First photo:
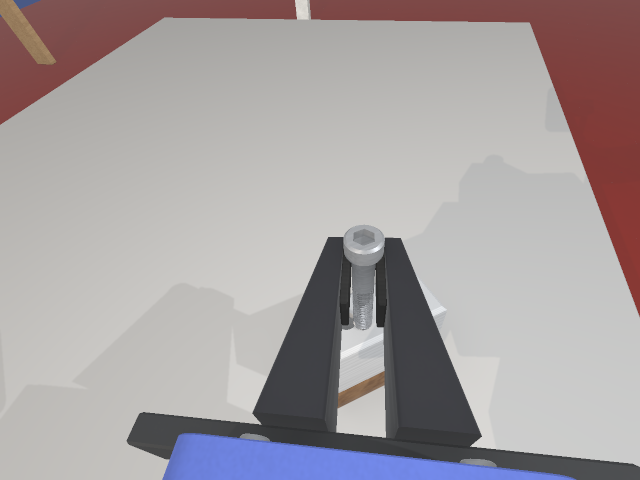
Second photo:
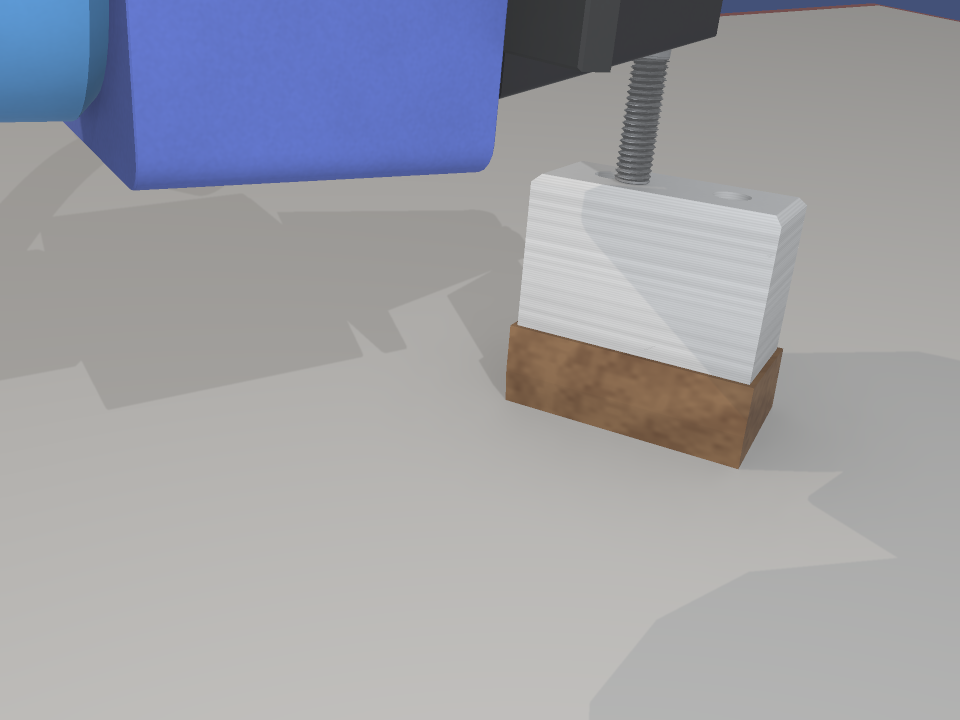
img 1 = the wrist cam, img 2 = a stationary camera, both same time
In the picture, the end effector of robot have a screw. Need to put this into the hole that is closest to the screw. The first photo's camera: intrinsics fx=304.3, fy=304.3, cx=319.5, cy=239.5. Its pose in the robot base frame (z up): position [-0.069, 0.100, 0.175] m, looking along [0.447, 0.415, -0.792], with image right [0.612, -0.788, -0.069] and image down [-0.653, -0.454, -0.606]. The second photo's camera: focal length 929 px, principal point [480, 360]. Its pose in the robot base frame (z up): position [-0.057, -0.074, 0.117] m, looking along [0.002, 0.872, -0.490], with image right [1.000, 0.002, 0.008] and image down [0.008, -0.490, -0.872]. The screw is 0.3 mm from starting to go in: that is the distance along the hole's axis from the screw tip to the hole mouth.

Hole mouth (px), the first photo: [346, 320]
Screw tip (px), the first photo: [362, 322]
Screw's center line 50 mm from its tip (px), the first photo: [363, 238]
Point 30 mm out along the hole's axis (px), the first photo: [341, 277]
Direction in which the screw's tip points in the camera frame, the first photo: [0.09, 0.70, 0.71]
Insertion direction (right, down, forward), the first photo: [0.12, 0.70, 0.71]
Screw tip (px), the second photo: [632, 180]
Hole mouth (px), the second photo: [613, 175]
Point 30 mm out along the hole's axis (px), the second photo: [631, 34]
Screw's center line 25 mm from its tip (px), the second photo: [650, 62]
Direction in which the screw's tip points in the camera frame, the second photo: [-0.09, 0.91, 0.41]
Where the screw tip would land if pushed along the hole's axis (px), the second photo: [631, 181]
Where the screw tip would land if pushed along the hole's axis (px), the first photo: [362, 322]
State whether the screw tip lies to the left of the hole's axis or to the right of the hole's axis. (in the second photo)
Right
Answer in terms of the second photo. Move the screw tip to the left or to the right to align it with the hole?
Left
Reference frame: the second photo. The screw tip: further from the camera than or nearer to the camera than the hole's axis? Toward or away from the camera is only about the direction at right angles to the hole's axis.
Nearer
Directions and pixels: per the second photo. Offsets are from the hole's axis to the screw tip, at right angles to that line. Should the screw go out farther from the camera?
Yes
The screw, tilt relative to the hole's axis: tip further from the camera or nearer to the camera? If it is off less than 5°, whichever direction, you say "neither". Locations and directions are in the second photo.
neither
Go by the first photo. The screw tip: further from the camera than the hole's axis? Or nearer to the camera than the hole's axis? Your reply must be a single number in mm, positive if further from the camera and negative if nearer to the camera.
-1.1
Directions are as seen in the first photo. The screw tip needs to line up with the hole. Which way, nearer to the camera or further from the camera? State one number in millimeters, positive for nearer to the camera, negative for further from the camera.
-1.1
